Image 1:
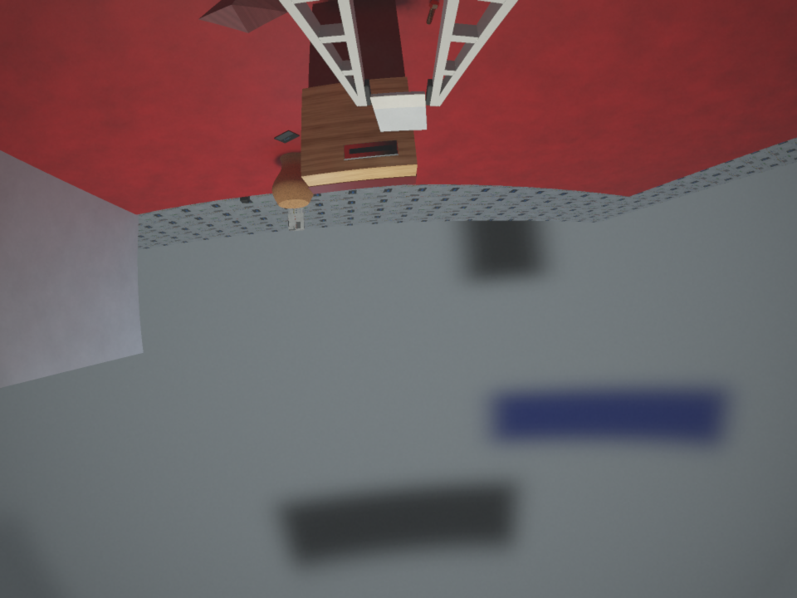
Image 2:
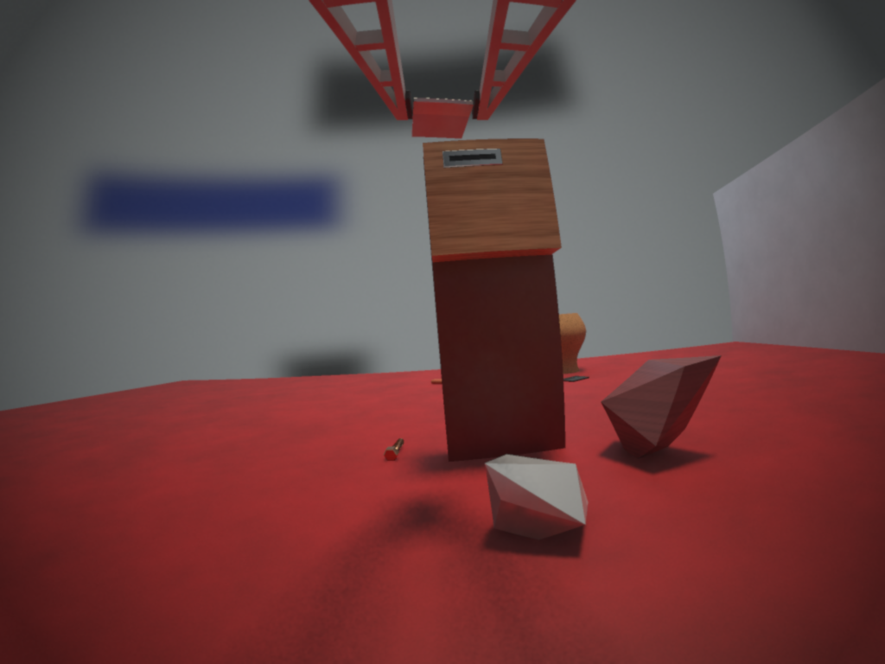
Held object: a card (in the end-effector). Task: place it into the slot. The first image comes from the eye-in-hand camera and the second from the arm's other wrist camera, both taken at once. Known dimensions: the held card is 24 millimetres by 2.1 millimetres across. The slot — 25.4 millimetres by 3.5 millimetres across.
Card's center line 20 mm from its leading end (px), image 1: (399, 108)
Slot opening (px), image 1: (370, 149)
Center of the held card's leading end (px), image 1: (403, 128)
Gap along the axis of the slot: 0.0242 m
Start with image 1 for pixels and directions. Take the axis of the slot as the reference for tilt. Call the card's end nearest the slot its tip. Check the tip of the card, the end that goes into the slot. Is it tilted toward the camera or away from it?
Toward the camera
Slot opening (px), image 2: (472, 157)
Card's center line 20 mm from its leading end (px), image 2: (440, 115)
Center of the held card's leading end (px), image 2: (436, 136)
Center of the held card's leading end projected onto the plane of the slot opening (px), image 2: (437, 157)
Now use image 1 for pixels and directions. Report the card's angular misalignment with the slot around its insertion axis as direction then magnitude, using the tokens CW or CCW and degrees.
CW 5
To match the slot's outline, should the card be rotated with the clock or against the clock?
against
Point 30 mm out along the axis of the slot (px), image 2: (477, 129)
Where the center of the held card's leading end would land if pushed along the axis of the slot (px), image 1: (403, 148)
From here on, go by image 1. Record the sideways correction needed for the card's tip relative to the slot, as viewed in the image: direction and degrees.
Left, 6°
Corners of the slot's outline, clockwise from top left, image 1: (349, 149), (391, 144), (392, 150), (349, 154)
